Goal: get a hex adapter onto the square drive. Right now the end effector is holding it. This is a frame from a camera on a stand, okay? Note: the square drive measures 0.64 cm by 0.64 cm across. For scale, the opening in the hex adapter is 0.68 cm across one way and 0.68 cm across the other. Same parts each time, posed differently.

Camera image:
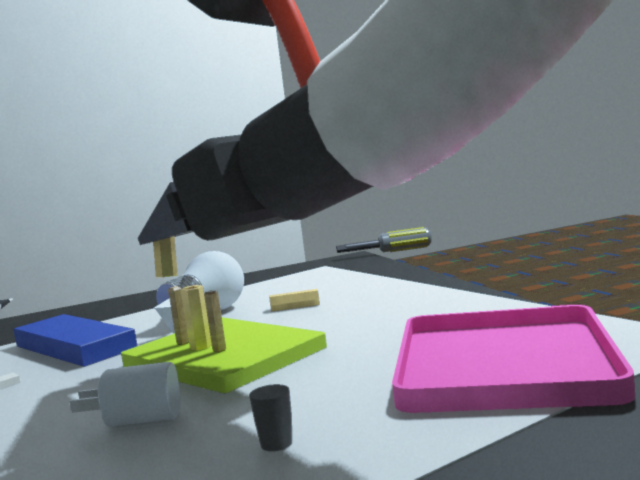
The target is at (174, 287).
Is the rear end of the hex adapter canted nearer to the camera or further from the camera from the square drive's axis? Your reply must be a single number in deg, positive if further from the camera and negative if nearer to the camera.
8

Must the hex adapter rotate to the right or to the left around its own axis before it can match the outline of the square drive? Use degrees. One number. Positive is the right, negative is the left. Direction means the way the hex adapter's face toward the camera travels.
-2

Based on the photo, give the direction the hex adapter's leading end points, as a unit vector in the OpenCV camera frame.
[0.08, 1.00, 0.01]

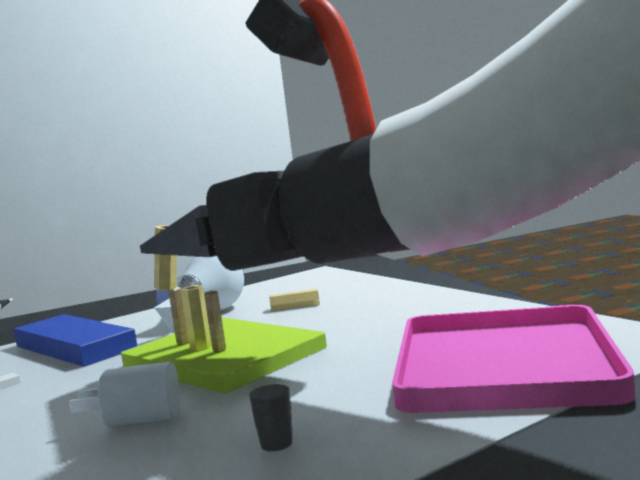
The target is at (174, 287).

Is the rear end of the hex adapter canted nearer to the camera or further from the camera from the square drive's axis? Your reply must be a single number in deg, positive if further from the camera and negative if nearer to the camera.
-4

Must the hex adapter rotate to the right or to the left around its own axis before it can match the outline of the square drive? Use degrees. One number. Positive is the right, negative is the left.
9

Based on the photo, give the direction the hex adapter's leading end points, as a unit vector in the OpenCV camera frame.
[-0.05, 0.98, 0.18]

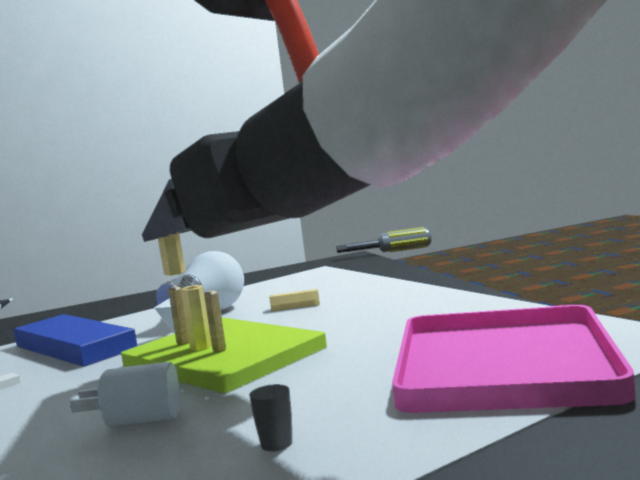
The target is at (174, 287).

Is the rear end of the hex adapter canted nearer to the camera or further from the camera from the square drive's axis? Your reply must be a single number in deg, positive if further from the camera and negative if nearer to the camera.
-1

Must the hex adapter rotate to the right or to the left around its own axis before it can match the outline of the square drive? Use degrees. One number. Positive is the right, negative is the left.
0

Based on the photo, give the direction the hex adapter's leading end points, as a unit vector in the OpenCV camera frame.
[0.13, 0.98, 0.18]
